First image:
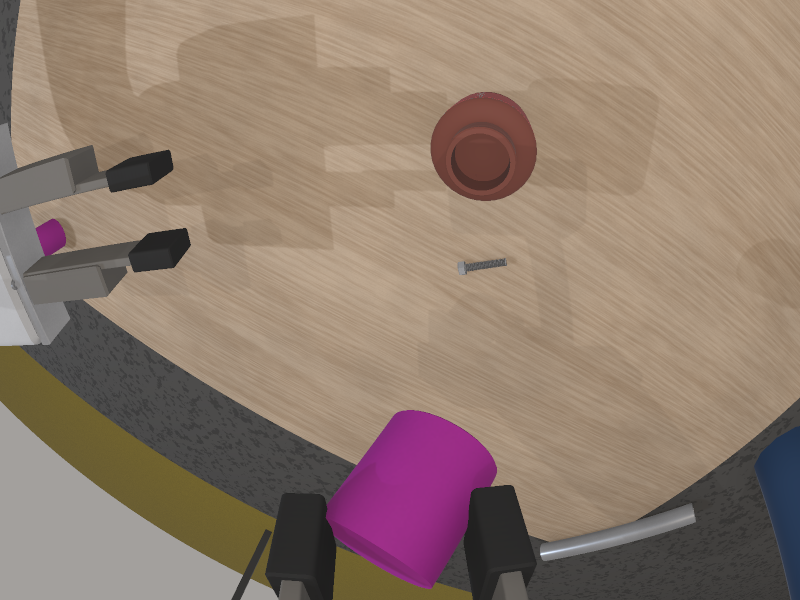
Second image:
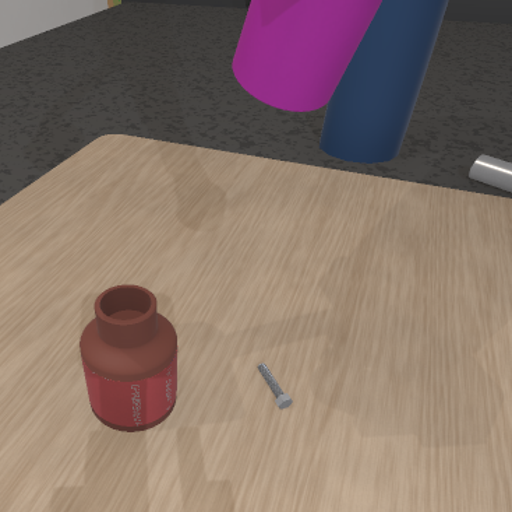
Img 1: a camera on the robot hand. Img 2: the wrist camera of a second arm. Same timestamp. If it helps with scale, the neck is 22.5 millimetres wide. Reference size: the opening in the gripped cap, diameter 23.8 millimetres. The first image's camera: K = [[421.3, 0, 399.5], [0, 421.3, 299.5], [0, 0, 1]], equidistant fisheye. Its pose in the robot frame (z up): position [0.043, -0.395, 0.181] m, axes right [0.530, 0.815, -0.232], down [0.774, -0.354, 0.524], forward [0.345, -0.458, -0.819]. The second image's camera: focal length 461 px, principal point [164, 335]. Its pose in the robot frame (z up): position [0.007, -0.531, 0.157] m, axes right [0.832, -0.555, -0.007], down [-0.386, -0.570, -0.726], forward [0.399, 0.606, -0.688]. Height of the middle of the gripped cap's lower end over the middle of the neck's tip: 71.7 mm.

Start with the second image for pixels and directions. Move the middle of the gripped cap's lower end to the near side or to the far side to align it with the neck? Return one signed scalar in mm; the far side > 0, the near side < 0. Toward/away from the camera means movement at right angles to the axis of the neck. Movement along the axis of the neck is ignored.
-4
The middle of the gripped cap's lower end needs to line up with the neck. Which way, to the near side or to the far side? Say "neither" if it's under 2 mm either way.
Near side
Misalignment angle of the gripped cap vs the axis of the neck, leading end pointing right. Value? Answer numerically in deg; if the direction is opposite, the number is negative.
-11
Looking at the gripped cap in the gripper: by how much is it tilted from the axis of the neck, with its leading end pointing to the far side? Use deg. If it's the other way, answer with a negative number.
18
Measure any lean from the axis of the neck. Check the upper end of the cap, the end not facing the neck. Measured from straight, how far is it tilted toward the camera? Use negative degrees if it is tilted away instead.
18°
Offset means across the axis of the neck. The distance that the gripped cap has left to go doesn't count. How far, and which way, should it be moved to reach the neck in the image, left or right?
44 mm left
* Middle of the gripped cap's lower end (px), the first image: [442, 448]
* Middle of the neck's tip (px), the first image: [480, 162]
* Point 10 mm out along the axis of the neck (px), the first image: [478, 170]
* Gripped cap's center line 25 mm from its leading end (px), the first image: [381, 542]
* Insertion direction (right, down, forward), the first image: [0.23, -0.52, 0.82]
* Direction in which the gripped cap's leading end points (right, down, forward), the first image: [0.52, -0.60, 0.61]
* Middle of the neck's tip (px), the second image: [125, 302]
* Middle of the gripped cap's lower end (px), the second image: [282, 77]
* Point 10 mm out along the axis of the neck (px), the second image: [123, 280]
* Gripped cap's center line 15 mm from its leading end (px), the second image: [308, 14]
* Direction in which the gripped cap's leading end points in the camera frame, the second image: [-0.17, 0.46, 0.87]
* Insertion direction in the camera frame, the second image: [0.01, 0.73, 0.69]
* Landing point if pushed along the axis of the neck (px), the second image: [248, 299]
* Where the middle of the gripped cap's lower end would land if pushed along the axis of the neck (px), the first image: [473, 286]
